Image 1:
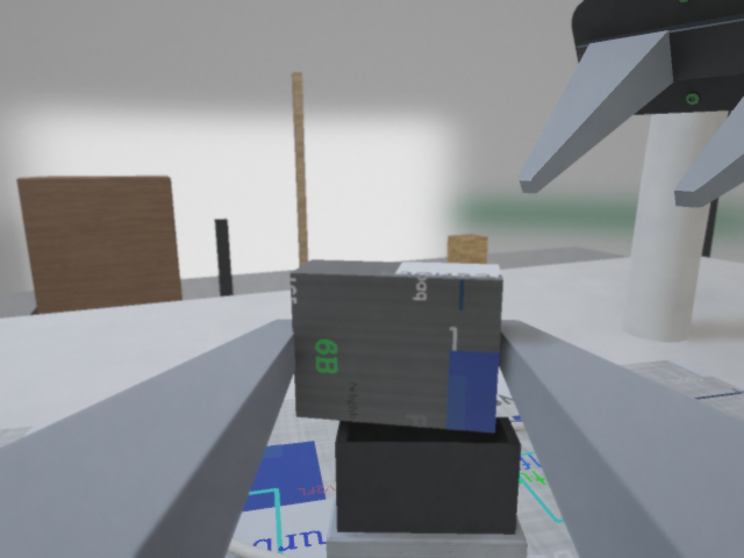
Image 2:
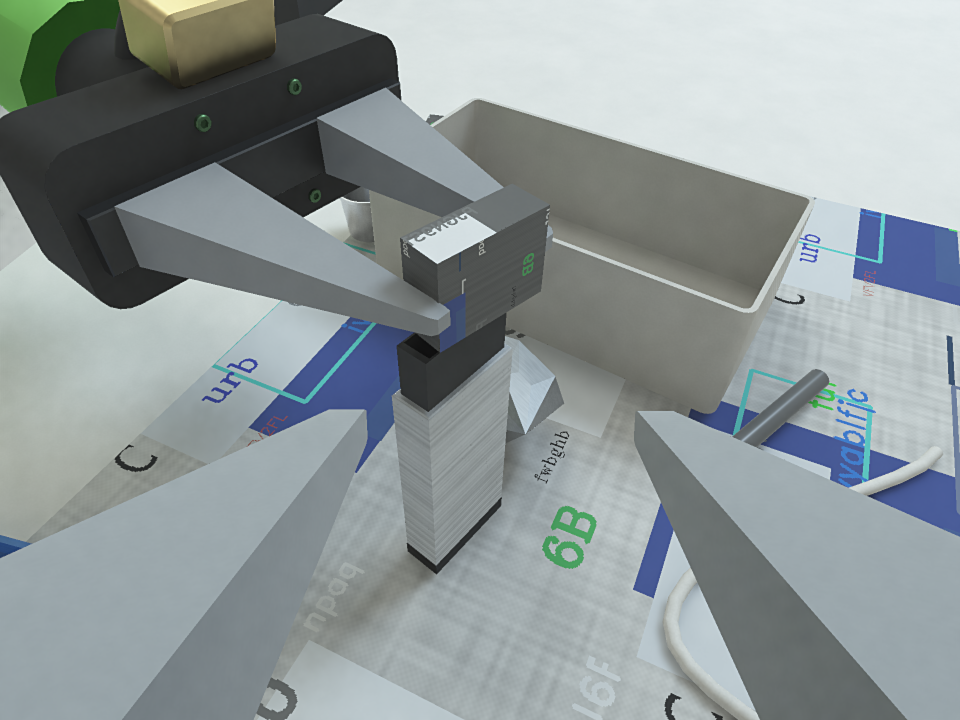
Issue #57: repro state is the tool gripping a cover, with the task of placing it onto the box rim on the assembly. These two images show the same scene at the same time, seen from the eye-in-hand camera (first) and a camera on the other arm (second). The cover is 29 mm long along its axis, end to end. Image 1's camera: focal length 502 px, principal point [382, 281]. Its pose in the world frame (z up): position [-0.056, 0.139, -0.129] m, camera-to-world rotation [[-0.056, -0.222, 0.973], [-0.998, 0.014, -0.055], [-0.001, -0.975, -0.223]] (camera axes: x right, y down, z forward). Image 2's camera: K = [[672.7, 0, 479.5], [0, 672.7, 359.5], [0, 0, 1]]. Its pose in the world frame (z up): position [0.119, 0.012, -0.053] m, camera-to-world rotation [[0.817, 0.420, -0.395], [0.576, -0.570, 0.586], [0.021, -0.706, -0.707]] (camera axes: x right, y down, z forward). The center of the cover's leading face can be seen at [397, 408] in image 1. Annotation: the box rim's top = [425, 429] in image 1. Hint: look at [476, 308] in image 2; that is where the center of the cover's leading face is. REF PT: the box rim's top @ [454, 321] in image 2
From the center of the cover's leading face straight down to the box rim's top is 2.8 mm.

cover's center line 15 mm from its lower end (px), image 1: [397, 338]
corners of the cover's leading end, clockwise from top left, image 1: [315, 387], [490, 399], [494, 433], [295, 418]
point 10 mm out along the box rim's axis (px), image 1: [426, 382]
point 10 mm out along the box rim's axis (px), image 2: [453, 294]
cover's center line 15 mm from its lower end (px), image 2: [476, 265]
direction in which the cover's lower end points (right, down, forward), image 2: [-0.02, 0.71, 0.71]
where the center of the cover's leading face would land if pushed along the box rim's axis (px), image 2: [475, 316]
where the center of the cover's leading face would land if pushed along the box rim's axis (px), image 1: [396, 421]
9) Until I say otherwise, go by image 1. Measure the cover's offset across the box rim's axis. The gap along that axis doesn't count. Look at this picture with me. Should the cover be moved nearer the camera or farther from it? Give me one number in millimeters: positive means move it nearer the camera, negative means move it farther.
+3.0 mm
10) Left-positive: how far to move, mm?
-5.9 mm
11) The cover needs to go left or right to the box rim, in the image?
Right
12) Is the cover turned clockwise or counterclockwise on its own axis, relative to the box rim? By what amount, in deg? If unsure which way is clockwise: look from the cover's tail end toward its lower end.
8 degrees clockwise
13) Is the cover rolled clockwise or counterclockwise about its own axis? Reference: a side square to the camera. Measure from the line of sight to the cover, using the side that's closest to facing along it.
clockwise
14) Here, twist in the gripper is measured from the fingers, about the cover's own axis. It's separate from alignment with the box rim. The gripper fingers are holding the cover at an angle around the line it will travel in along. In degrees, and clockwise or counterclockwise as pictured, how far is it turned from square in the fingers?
8 degrees, clockwise
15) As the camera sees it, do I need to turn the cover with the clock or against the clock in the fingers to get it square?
against
